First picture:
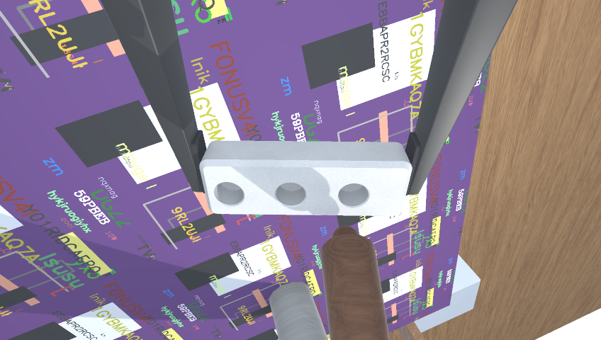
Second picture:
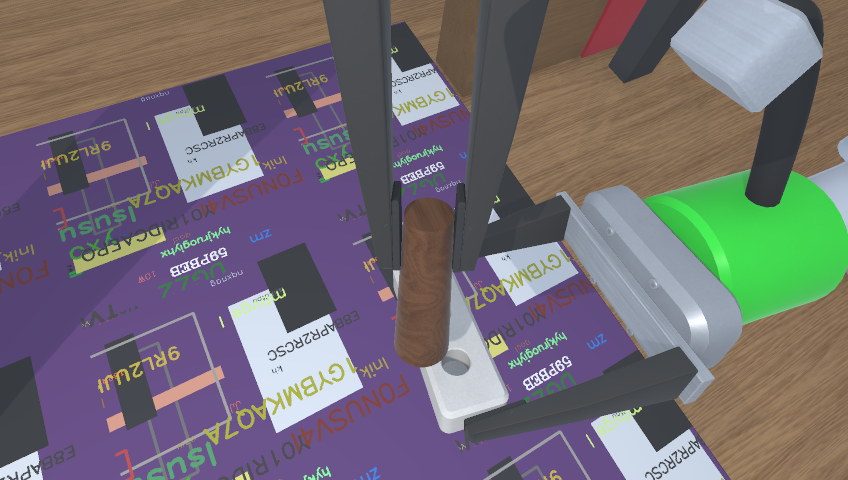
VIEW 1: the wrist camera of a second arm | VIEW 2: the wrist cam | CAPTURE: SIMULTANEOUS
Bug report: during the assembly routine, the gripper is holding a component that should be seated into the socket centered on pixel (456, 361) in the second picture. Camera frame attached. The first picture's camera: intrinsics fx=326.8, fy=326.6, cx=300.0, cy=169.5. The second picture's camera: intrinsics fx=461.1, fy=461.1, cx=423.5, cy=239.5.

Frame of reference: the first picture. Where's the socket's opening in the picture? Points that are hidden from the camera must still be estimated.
(353, 196)

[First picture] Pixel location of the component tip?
(344, 234)

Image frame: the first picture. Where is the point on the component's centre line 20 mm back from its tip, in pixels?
(350, 274)

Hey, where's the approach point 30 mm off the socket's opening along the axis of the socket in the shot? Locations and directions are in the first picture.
(363, 255)

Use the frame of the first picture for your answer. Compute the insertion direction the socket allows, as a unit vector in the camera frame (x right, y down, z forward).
[0.02, -0.58, 0.81]

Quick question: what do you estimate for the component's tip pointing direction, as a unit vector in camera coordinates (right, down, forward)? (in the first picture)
[0.01, -0.57, 0.82]

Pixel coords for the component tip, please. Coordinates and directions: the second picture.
(420, 356)

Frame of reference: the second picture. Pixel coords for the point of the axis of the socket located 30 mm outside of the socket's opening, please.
(461, 320)

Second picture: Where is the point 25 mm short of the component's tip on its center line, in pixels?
(422, 320)

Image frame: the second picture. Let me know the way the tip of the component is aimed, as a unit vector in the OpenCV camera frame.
[-0.04, 0.69, 0.72]

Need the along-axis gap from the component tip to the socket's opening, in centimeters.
0.69

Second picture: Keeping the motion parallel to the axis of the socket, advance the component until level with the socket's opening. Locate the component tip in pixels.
(420, 364)

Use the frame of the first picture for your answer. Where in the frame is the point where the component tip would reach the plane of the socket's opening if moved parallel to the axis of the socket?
(343, 222)

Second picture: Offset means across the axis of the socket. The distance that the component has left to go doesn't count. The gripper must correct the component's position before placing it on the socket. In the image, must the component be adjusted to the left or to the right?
To the right

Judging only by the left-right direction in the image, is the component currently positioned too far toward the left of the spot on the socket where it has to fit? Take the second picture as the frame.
Yes

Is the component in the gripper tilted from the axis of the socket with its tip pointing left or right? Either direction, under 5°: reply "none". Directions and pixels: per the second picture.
none

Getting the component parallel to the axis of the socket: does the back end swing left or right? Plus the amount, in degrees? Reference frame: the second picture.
1° left

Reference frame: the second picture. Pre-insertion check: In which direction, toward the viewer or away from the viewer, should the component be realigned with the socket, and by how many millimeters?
Away from the viewer, 3.0 mm

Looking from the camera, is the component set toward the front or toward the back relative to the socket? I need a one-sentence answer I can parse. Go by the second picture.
It is set toward the front.

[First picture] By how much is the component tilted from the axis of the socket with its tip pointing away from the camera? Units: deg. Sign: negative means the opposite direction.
1

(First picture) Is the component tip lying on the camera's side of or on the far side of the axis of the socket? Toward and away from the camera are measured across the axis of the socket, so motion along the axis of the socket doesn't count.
Far side

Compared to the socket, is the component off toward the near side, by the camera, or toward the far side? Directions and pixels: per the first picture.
Toward the far side, 13.8 mm.

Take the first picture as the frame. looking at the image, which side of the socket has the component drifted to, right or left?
left

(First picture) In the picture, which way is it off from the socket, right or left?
left
